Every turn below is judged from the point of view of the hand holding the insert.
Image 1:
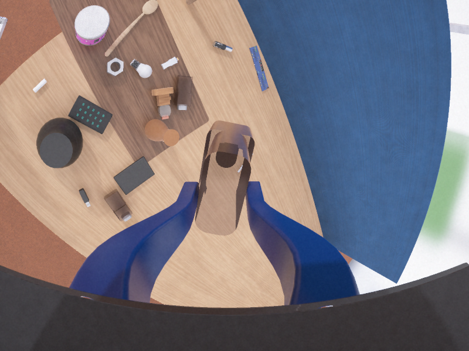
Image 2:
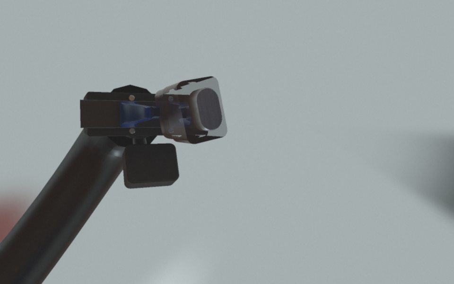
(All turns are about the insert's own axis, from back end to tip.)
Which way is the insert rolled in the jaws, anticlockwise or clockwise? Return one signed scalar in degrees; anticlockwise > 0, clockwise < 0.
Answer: -12
